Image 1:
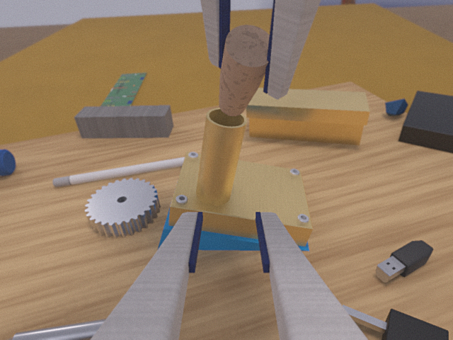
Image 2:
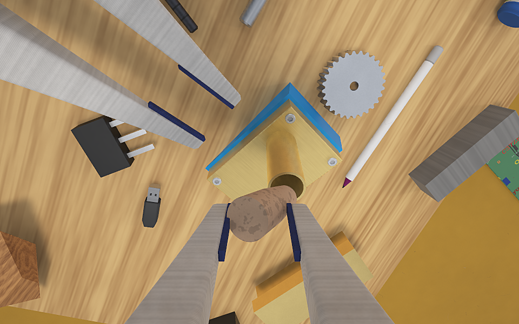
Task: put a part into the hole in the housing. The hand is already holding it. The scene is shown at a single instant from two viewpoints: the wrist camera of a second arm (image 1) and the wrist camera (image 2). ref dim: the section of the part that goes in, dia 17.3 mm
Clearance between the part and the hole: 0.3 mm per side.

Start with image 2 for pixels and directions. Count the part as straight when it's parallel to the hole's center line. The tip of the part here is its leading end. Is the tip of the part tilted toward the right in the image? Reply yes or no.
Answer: yes

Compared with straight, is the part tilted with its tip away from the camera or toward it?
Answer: It's tilted with its tip away from the camera.

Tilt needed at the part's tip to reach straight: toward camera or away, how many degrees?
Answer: Toward, 28°

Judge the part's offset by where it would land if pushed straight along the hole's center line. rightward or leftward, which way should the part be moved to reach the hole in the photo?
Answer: rightward

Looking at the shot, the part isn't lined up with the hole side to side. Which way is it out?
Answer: Left
